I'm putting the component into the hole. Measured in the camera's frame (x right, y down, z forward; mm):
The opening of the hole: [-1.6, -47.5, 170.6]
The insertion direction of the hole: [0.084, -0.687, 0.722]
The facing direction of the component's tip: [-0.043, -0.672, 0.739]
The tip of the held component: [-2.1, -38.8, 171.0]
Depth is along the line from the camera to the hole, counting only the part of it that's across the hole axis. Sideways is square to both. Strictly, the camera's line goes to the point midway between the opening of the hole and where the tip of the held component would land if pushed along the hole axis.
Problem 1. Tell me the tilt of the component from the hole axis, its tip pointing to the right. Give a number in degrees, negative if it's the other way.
-7
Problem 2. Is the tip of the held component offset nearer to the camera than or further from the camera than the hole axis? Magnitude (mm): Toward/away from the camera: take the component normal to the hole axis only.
further, 6.5 mm
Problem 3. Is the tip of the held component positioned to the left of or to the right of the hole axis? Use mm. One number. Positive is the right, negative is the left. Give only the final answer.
1.1
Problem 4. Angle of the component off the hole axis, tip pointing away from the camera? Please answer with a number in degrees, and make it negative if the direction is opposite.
3
